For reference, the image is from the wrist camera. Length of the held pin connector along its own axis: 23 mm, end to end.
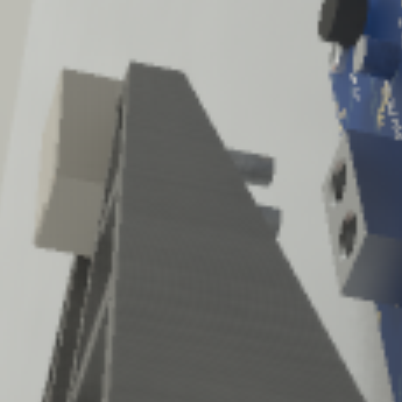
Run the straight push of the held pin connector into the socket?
Yes. It's lined up and straight, so push it straight in.

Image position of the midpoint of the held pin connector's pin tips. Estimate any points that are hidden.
[273, 197]

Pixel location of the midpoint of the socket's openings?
[342, 208]

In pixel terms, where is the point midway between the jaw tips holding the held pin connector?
[131, 147]

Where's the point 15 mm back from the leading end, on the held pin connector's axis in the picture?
[129, 169]

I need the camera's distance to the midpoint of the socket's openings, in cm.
15.6 cm

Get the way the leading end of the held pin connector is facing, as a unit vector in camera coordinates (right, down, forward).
[0.97, 0.22, 0.14]

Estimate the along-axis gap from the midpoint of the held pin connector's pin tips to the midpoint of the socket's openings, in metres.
0.007 m

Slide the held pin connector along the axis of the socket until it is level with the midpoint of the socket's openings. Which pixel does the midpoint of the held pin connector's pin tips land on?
[343, 211]

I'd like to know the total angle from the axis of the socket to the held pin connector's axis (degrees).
0 deg
